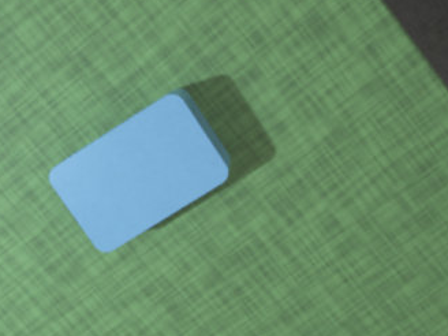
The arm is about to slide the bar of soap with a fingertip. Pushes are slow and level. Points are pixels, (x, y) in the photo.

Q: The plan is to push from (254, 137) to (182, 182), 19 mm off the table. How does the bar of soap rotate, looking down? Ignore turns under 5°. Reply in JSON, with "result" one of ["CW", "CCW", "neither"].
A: {"result": "CW"}
